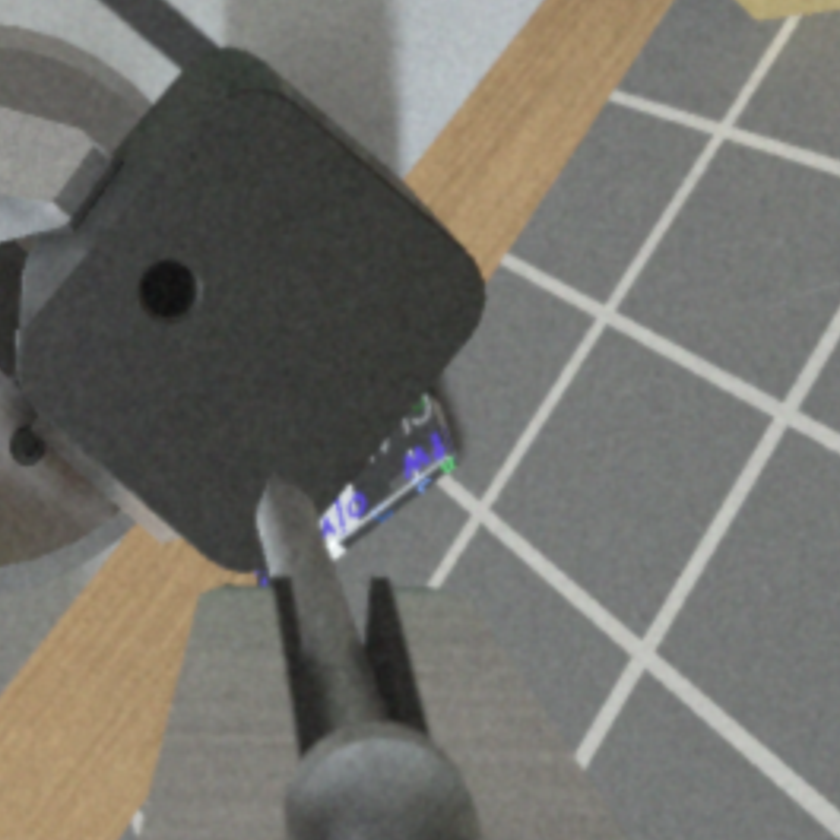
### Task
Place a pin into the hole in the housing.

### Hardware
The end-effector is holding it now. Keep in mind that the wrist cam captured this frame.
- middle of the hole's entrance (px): (170, 291)
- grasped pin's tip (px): (274, 476)
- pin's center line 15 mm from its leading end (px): (316, 616)
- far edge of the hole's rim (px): (177, 318)
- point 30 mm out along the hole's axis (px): (212, 480)
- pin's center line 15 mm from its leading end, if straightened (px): (320, 623)
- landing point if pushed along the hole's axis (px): (229, 332)

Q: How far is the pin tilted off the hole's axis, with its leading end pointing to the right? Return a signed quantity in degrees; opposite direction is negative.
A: 0.5

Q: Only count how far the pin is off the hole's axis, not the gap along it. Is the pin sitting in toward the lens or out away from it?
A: out

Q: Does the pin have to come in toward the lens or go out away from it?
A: in

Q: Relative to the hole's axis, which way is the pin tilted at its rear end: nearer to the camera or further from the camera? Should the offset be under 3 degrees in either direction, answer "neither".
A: neither
